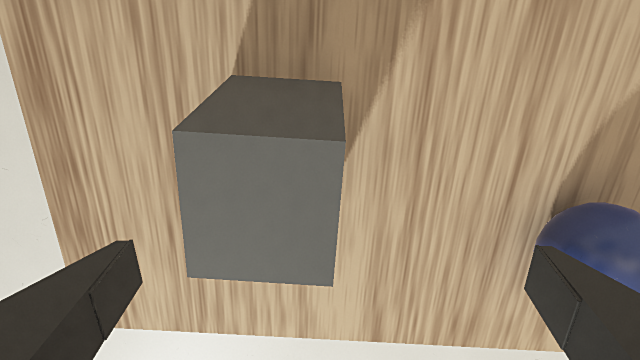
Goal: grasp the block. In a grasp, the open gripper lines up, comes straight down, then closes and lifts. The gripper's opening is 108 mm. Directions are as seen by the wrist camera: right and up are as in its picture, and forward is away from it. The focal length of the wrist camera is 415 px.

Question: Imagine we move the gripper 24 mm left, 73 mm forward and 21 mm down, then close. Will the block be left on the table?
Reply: Yes

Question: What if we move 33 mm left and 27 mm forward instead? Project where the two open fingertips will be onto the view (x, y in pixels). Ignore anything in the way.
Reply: [76, 246] and [391, 250]

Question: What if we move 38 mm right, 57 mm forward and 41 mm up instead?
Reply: [288, 135] and [551, 137]
